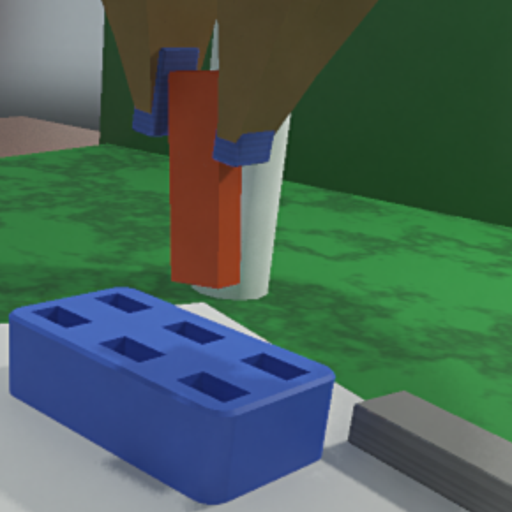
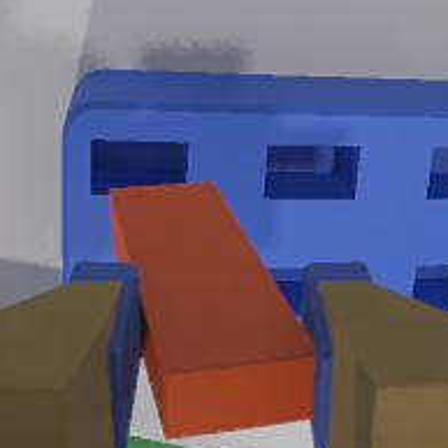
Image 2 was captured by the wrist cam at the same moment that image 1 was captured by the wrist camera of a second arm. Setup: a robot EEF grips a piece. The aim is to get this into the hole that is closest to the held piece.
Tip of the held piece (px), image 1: [205, 282]
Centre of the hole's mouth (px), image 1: [213, 386]
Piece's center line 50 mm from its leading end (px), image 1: [205, 131]
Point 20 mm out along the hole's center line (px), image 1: [218, 335]
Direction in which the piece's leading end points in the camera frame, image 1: [0.01, 0.93, 0.36]
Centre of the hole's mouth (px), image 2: [139, 169]
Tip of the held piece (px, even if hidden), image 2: [161, 210]
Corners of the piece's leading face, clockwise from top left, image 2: [111, 189], [210, 182], [210, 230], [113, 238]
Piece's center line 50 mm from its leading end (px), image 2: [213, 331]
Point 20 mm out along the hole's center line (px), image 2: [139, 197]
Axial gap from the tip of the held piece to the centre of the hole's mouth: 39.1 mm
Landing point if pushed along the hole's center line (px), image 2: [157, 151]
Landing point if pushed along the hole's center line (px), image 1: [195, 385]

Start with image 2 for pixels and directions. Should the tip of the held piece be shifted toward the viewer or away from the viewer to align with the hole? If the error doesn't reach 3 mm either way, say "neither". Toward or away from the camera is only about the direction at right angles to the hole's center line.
Away

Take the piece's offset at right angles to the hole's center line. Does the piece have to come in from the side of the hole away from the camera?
No

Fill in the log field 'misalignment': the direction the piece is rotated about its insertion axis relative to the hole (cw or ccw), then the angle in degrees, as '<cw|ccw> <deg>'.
ccw 3.3

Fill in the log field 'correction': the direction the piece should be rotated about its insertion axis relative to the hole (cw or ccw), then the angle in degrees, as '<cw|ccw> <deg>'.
cw 3.3

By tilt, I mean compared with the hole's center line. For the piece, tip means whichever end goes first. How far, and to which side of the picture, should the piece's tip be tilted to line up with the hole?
7.4° to the right

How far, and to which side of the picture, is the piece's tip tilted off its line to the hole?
7.4° to the left

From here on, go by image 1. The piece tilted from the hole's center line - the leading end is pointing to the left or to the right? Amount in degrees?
Right, 5.5 degrees

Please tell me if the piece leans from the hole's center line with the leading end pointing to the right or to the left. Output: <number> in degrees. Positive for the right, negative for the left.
5.5
